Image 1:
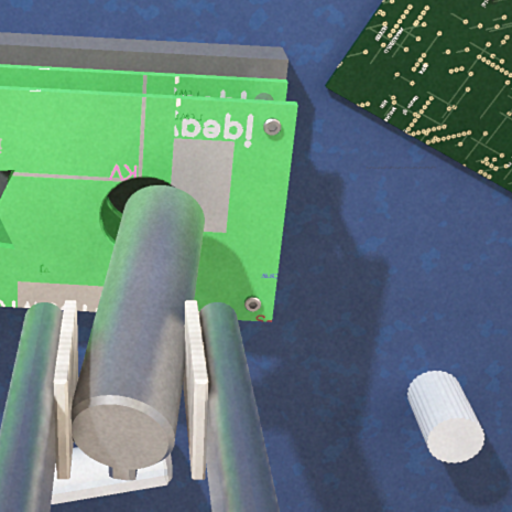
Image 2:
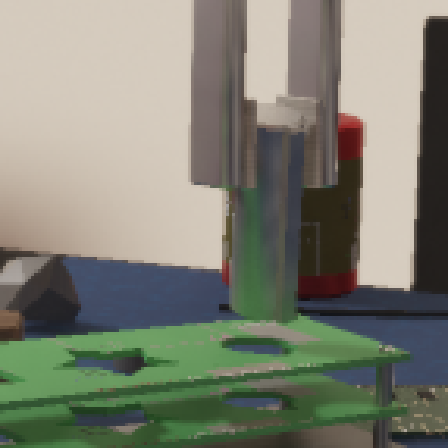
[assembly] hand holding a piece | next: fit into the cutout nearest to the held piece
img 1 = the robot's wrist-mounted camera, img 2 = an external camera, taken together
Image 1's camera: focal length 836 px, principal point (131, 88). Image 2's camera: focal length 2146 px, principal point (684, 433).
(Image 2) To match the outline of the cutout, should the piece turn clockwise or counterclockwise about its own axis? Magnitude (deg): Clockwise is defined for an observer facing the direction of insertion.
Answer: clockwise, 3°
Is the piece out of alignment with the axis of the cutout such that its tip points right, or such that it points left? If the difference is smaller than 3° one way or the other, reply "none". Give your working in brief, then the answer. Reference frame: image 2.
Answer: Tip at (262, 308)
50 mm back along its center line: (269, 149)
If it were straight, that would be at (267, 139)
The difference has a component of 1.8 px right
At about 3.57 px/mm, that's 1.8 / 3.57 = 0.5 mm
Its rear end leans asin(0.5 / 50) = 1° that way, so its tip points left
Answer: none
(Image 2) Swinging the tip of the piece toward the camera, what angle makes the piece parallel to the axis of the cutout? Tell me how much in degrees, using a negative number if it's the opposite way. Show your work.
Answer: If it were straight, the piece would be seen about 78° from end-on
It's seen about 65° from end-on
Its rear end leans 78 - 65 = 13° toward the camera, so its tip points away from the camera
Answer: +13
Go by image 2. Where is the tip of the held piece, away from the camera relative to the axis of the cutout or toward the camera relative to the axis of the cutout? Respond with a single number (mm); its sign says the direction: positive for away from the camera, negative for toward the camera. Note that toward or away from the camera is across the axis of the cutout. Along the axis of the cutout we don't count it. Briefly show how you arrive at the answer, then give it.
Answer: Image 2: tip at (262, 308), cutout at (259, 344)
Image 1: tip at (164, 215), cutout at (144, 217)
Let g be the gap along the axis, d the offset away from image 2's camera, and s the offset to the right in image 2
s ≈ 0.5 mm
In image 2 it looks 10.5 mm out along the axis: 0.98 g + 0.22 d = 10.5
In image 1 it looks -0.7 mm out along the axis: 0.47 g - 0.72 d + 0.51 s = -0.7
Solving: g = 9.1 mm, d = 7.3 mm
Answer: +7.3
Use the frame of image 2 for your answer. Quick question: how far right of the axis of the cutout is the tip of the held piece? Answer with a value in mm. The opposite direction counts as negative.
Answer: +0.5
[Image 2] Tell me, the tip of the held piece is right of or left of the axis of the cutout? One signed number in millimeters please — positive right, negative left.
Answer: +0.5
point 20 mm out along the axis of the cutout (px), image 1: (143, 260)
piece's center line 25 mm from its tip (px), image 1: (149, 291)
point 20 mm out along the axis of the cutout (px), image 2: (261, 277)
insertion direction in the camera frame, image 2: [-0.08, 0.96, 0.25]
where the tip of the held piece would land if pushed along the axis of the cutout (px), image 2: (261, 339)
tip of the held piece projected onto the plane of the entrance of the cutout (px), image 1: (164, 197)
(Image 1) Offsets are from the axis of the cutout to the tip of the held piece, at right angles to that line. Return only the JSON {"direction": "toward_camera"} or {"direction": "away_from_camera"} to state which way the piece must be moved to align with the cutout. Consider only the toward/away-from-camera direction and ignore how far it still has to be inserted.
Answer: {"direction": "away_from_camera"}
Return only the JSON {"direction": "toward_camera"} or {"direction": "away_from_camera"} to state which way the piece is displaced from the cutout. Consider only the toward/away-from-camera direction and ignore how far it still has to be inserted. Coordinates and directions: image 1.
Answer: {"direction": "toward_camera"}
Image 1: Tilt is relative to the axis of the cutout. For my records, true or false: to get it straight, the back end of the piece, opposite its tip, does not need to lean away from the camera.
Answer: True
